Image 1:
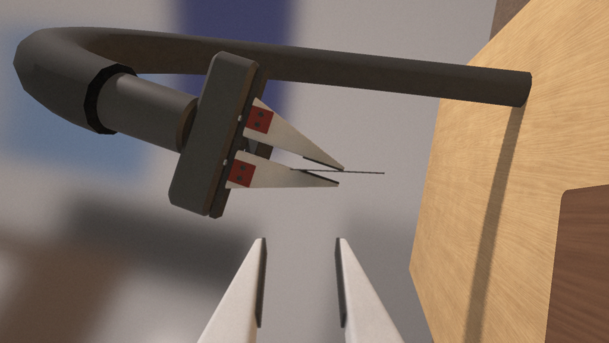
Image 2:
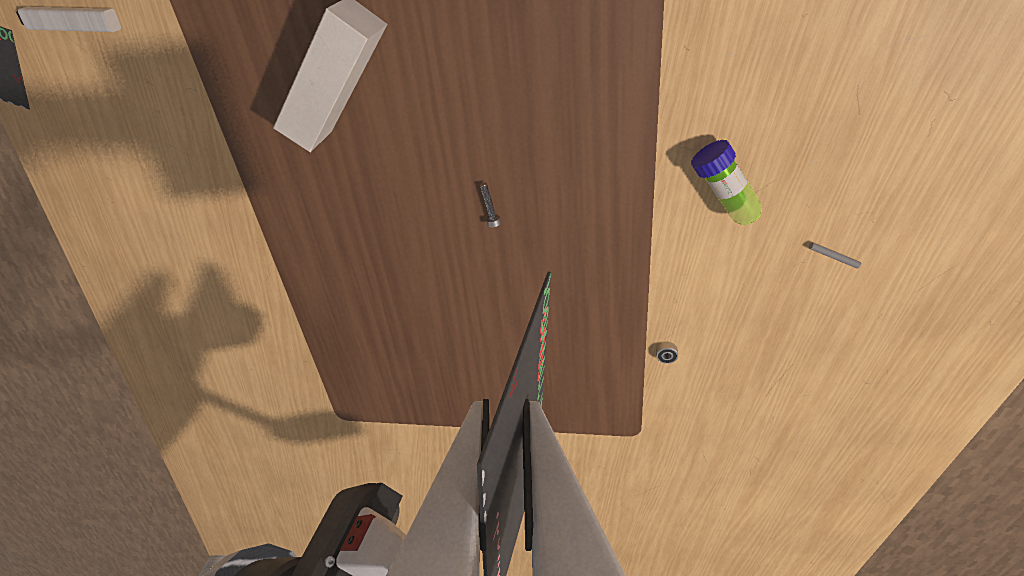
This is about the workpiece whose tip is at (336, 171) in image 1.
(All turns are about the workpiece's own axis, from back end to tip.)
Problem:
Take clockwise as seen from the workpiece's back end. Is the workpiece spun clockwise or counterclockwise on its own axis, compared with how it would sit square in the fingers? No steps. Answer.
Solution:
Clockwise

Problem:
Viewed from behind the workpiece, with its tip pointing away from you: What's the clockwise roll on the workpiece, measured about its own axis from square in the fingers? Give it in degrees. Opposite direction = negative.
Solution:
16

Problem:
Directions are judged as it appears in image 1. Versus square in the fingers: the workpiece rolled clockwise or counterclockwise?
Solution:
Counterclockwise

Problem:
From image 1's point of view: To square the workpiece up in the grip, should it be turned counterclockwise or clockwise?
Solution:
Clockwise
